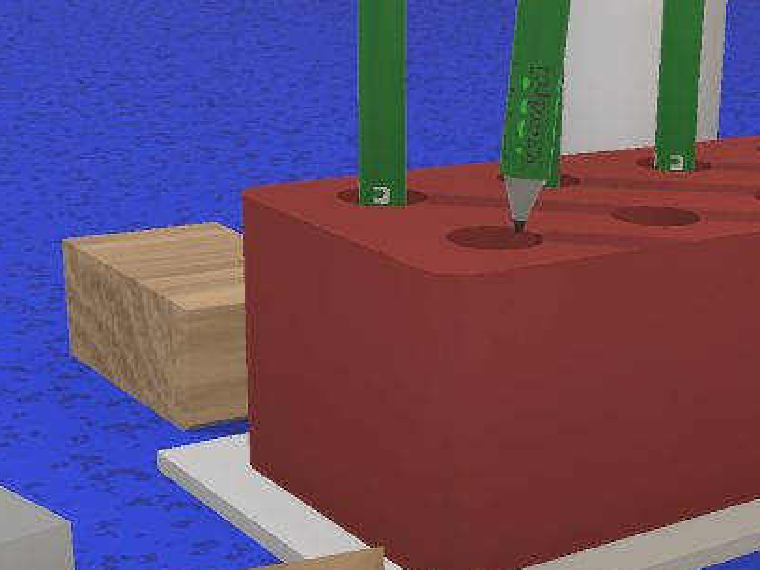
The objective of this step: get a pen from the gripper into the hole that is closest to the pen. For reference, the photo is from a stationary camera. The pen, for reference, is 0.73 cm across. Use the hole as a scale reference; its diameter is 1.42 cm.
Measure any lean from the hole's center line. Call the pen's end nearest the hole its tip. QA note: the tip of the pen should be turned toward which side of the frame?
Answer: Right
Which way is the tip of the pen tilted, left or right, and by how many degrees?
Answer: Left, 4.7 degrees
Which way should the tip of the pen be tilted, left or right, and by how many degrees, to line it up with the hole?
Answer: Right, 4.7 degrees
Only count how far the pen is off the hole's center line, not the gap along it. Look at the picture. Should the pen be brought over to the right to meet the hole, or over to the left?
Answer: left
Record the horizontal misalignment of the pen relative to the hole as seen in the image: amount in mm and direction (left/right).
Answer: 3.4 mm right
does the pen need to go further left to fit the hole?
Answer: yes
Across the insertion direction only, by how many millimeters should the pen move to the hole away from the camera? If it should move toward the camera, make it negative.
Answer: -2.7 mm
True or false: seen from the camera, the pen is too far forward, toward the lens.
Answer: False
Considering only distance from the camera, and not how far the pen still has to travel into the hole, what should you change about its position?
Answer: Move it closer to the camera
